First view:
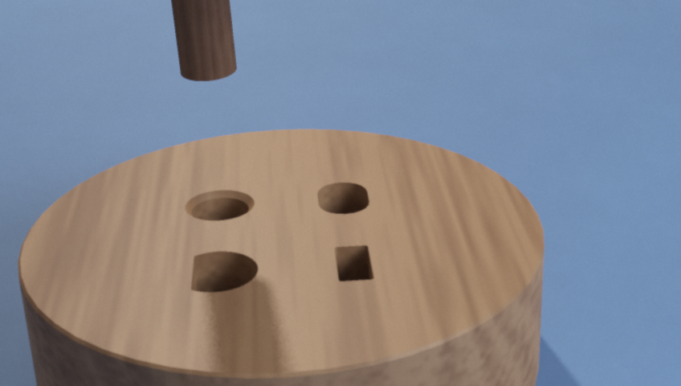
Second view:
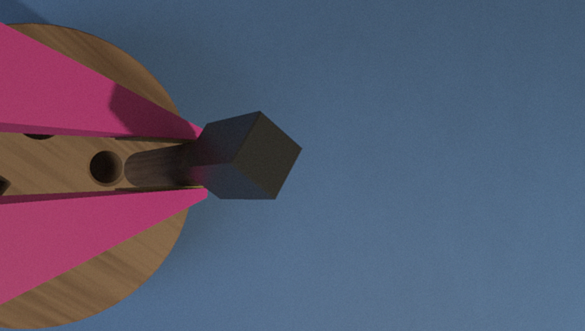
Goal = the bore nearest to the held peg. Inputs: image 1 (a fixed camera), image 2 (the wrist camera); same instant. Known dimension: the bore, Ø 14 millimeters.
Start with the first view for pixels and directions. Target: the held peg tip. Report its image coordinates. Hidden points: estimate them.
(208, 70)
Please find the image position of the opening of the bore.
(219, 205)
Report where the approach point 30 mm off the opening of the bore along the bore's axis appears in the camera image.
(210, 88)
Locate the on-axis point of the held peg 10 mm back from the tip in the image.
(203, 29)
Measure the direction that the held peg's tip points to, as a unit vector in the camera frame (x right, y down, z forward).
[0.06, 0.88, 0.47]
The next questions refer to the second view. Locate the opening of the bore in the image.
(107, 166)
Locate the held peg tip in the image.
(141, 169)
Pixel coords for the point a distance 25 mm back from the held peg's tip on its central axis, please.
(168, 166)
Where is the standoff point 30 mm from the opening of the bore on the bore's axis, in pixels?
(133, 167)
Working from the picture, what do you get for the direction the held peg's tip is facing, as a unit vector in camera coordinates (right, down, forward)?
[-0.60, 0.05, 0.80]
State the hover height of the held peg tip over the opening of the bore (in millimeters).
33.9
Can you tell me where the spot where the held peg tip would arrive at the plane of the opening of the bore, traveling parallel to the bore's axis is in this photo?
(110, 169)
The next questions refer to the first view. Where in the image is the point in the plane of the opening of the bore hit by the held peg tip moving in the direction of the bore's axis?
(219, 202)
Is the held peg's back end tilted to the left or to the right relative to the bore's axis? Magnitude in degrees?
2 degrees left
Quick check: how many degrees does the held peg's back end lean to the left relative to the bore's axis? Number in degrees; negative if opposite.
2
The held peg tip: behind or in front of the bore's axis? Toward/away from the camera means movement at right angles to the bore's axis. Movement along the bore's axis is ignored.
Behind
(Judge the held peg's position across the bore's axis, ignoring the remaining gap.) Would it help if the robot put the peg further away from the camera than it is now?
No
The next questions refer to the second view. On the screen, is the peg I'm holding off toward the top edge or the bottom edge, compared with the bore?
bottom
